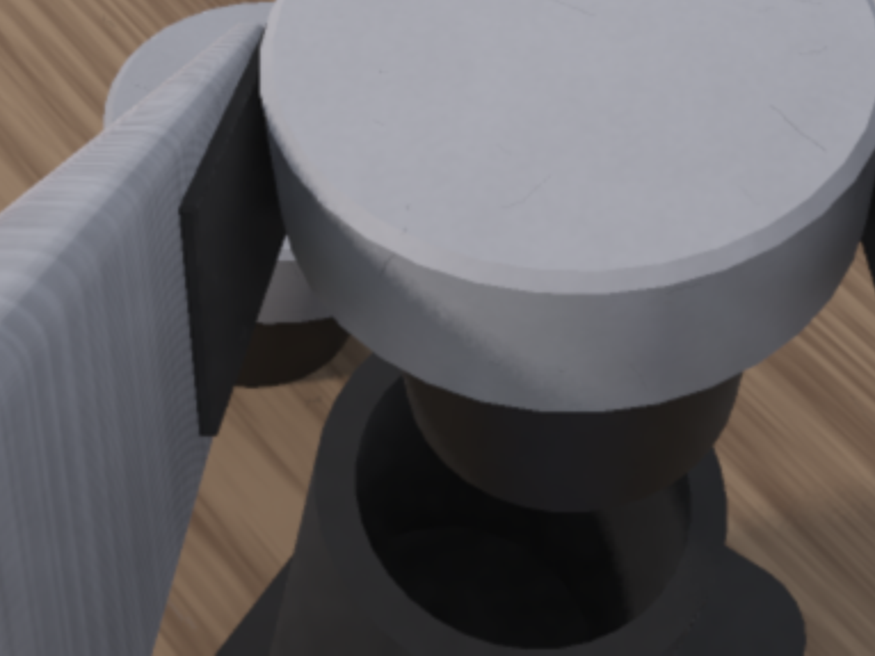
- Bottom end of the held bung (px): (573, 358)
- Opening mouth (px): (527, 480)
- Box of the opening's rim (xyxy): [355, 335, 691, 649]
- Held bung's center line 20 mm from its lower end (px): (576, 212)
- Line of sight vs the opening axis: 33 deg
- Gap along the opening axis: 20.0 mm
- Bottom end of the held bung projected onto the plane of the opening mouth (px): (526, 477)
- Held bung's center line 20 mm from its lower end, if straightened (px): (630, 216)
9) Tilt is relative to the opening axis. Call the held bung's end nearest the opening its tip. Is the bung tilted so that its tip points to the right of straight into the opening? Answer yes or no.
yes
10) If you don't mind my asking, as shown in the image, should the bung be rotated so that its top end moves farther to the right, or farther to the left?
Its top end should move 12° farther to the right.
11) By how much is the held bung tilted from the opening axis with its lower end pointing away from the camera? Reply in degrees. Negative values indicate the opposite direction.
+4
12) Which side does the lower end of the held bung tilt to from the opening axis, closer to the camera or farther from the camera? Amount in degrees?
4 deg farther
